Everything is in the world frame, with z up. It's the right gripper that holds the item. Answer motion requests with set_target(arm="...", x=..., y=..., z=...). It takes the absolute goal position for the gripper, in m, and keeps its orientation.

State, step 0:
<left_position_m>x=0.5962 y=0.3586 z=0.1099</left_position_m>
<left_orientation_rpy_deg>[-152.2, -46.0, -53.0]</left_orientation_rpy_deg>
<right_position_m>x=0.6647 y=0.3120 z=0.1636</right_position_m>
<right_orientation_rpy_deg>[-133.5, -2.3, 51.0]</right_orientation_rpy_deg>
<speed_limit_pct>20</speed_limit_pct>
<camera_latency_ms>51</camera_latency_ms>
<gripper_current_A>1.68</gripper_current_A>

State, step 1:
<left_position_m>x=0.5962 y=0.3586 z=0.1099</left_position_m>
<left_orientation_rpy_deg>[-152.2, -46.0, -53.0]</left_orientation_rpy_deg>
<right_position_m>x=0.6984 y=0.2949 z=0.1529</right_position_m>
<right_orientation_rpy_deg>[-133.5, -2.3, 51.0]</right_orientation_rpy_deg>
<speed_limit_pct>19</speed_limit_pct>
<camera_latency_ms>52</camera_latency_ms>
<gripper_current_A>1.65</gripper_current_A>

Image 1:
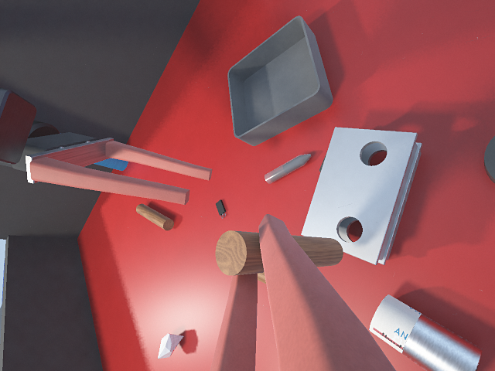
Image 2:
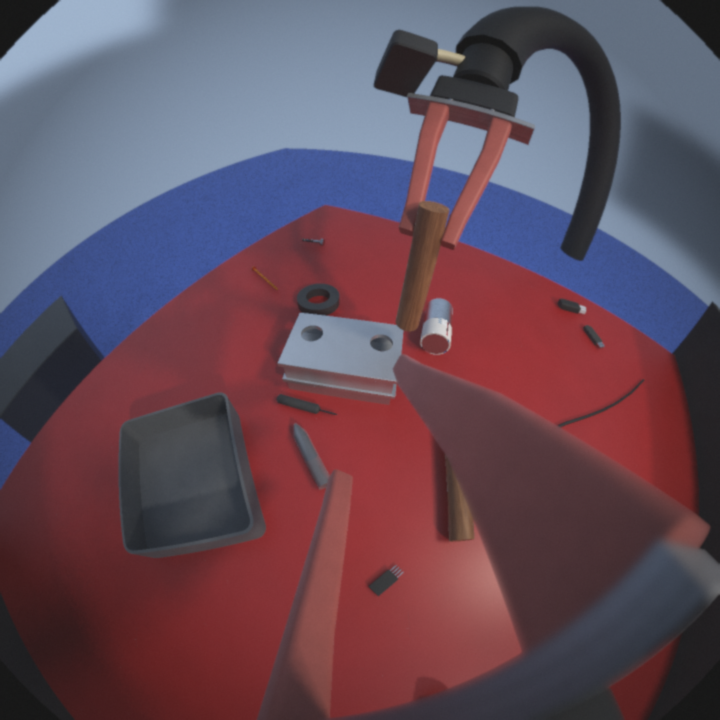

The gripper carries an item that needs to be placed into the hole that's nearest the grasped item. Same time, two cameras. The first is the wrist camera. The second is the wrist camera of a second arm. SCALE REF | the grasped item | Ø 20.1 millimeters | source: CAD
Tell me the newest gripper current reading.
1.65 A
